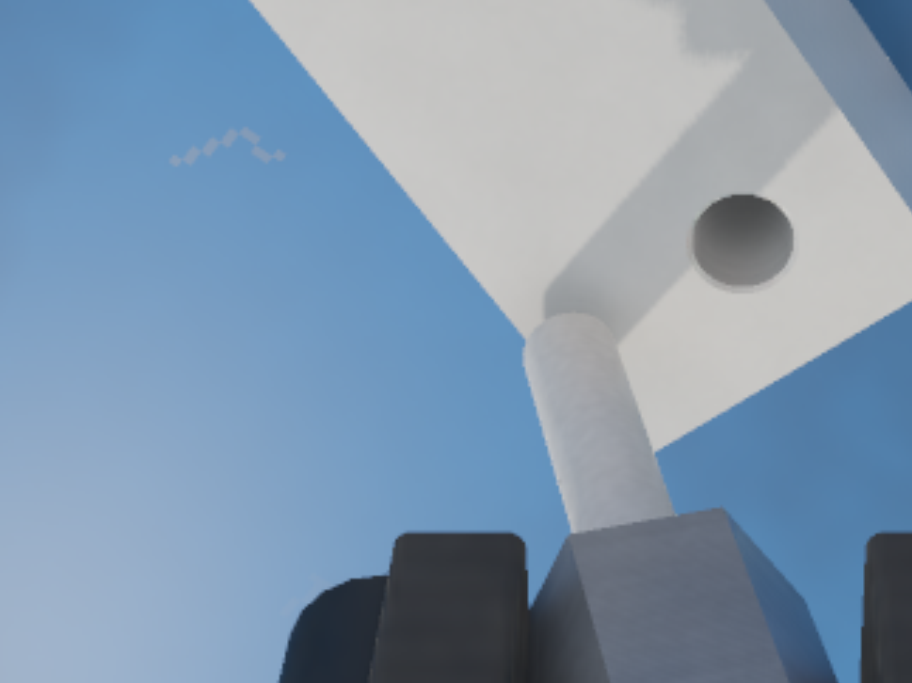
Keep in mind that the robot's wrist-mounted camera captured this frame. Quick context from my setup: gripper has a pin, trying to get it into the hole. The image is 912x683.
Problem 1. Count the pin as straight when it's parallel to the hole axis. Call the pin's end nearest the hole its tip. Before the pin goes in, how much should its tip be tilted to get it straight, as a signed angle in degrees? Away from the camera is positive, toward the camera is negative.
+2°

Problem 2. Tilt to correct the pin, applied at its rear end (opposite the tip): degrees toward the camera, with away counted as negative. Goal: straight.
2°

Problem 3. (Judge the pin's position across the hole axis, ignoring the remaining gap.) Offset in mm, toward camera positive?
-6.6 mm

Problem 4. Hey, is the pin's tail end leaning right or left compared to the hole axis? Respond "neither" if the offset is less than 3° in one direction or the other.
right

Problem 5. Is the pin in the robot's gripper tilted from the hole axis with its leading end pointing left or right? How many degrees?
left, 12°

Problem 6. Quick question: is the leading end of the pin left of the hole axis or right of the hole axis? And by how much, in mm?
left, 10.0 mm

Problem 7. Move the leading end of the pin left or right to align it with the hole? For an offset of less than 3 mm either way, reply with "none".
right

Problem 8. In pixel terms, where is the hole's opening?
(743, 243)

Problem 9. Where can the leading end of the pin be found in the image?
(569, 353)

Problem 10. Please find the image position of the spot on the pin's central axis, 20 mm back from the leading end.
(630, 545)

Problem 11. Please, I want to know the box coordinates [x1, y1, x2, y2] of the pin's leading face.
[523, 312, 615, 393]

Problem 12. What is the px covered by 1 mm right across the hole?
17.1

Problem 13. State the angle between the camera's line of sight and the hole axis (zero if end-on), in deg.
26°

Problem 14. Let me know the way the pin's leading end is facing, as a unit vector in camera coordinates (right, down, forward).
[-0.20, -0.57, 0.80]

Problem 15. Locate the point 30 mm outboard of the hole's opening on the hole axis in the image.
(752, 516)

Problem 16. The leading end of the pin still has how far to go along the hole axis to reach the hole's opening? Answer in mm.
1.9 mm

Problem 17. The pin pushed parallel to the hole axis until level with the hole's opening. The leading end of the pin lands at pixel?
(570, 337)

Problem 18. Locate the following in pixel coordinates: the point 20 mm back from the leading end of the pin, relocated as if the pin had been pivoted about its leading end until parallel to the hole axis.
(553, 535)
